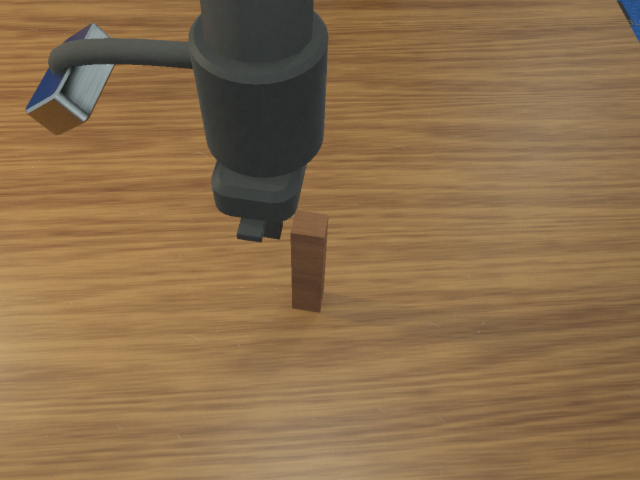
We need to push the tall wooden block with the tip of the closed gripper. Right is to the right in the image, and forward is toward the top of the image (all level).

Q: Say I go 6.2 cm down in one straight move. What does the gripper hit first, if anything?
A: The tall wooden block
